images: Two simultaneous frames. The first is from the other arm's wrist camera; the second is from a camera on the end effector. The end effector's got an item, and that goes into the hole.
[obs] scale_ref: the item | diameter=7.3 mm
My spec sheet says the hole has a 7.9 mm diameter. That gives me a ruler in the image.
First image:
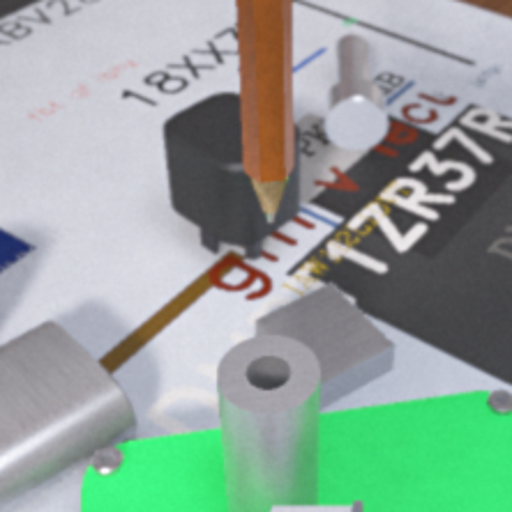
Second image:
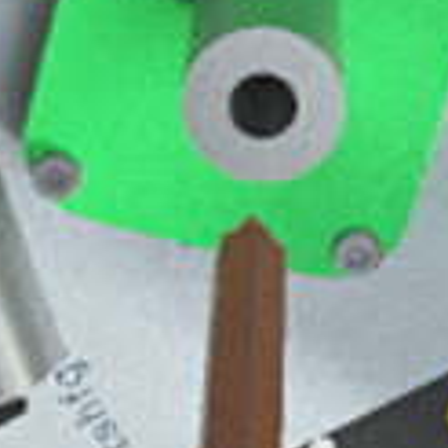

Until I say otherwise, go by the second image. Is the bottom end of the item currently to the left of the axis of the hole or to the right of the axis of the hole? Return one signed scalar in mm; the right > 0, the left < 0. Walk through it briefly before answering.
Leading end at (251, 216), hole at (262, 106)
Gap along the axis ≈ 33.6 mm
Pushed straight in, it lands at (258, 93)
Its miss has a component of 5.1 px to the left
Scale that way ≈ 9.14 px/mm
Offset = 5.1 / 9.14 = 0.6 mm
Answer: -0.6
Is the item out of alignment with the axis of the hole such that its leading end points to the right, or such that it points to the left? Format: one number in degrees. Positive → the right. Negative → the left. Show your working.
Leading end at (251, 216)
30 mm back along its center line: (244, 353)
If it were straight, that would be at (244, 353)
The difference has a component of 0.0 px to the left
At about 11.53 px/mm, that's 0.0 / 11.53 = 0.0 mm
Its rear end leans asin(0.0 / 30) = 0° that way
Answer: 0
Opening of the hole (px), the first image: (268, 372)
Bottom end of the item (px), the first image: (270, 221)
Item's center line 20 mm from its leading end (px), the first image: (267, 111)
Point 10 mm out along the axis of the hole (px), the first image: (267, 333)
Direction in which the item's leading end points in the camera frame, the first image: [-0.06, 0.77, 0.64]
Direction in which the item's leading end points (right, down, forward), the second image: [-0.01, -0.37, 0.93]
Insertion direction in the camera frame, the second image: [-0.01, -0.37, 0.93]
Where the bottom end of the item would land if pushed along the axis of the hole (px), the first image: (274, 368)
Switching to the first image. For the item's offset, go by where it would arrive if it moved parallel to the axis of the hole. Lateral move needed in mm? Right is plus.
-1.1 mm
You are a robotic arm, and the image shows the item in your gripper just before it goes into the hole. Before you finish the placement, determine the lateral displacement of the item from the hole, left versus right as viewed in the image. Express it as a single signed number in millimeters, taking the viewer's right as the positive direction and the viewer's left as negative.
+1.1 mm
